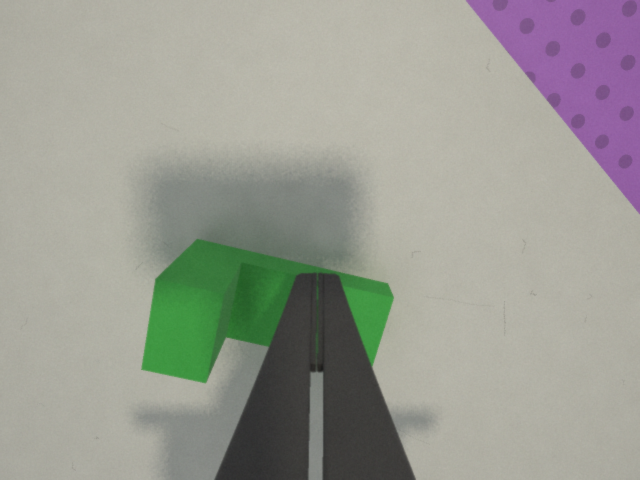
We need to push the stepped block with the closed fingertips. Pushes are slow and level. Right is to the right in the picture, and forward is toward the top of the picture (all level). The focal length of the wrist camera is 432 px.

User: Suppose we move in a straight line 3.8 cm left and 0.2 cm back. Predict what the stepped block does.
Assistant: It slides, and turns counterclockwise by about 20° (seen from above).

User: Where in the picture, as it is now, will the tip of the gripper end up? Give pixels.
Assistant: (197, 283)
